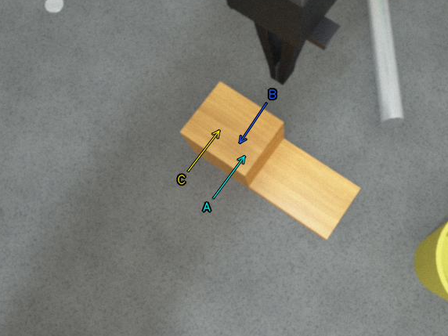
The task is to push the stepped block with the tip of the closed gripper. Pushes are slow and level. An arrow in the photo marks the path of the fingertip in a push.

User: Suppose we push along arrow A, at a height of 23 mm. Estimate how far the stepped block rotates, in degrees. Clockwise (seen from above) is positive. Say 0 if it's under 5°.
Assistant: 0
